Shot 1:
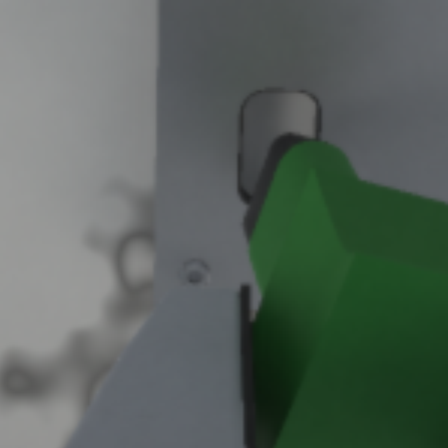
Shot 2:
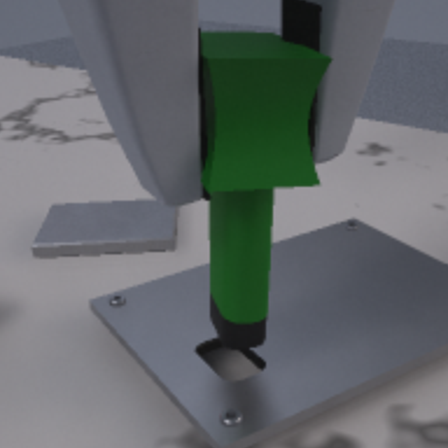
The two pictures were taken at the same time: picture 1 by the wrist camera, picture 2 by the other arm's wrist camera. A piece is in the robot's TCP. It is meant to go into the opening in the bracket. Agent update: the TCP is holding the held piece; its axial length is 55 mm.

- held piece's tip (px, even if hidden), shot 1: (289, 189)
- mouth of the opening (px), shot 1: (279, 150)
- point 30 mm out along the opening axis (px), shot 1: (303, 247)
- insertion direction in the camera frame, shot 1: [-0.03, -0.25, 0.97]
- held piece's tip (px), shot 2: (236, 330)
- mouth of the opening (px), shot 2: (230, 357)
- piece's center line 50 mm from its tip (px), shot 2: (243, 73)
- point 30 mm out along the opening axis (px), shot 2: (222, 228)
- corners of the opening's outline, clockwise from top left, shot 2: (193, 347), (230, 333), (268, 366), (229, 382)
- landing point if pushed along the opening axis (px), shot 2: (238, 360)
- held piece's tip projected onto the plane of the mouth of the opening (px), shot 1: (283, 166)
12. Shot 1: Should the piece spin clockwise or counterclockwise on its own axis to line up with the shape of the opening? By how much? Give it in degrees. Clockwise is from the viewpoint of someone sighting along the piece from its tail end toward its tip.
counterclockwise, 17 degrees
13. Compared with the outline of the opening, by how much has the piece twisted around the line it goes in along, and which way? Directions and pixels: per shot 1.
Clockwise, 17°.
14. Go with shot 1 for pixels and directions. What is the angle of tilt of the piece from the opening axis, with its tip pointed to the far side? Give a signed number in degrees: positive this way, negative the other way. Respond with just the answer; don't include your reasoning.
-1
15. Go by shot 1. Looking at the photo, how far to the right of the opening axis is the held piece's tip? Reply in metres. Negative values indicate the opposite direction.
0.000
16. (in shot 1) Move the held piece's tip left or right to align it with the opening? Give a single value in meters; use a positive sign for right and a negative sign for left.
0.000
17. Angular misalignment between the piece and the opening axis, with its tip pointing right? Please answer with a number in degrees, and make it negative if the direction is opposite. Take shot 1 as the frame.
-4
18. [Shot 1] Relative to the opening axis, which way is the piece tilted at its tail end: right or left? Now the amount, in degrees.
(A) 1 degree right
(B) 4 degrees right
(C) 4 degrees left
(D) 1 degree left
B
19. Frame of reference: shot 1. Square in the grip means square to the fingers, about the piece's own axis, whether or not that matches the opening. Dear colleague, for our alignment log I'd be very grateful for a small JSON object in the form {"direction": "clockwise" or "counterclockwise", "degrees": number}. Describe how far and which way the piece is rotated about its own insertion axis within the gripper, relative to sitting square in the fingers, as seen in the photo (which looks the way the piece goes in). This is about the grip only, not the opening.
{"direction": "clockwise", "degrees": 17}
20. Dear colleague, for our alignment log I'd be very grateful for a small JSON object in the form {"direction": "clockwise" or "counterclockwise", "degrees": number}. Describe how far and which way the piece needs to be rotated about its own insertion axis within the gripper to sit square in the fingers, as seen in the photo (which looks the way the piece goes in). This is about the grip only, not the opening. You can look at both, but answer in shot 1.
{"direction": "counterclockwise", "degrees": 17}
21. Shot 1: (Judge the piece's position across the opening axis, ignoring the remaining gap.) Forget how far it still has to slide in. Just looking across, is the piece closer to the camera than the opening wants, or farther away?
farther away
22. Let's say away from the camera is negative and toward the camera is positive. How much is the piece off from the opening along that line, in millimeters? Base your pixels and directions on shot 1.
-2 mm
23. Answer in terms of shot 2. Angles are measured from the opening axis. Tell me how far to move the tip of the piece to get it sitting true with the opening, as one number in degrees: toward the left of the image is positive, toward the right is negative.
-4°
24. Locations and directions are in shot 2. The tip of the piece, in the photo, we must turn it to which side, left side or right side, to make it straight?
right
